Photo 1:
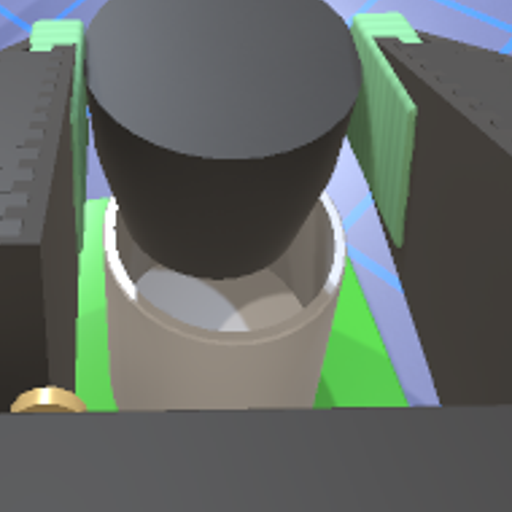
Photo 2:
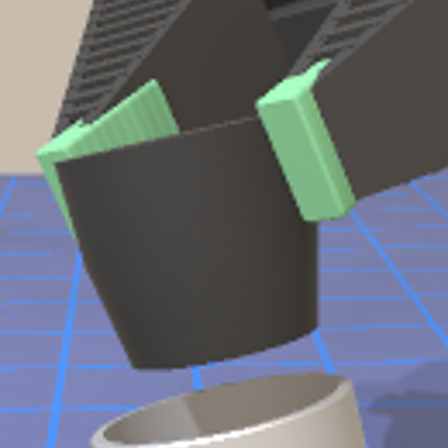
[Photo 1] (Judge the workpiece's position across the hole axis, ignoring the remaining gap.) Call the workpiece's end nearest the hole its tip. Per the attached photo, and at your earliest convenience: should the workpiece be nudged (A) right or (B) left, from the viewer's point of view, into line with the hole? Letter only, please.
A

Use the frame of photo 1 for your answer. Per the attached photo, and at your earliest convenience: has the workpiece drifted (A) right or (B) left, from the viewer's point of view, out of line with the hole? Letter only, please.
B

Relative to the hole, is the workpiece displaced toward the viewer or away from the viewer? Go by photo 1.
Toward the viewer

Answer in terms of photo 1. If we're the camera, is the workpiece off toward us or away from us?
toward us
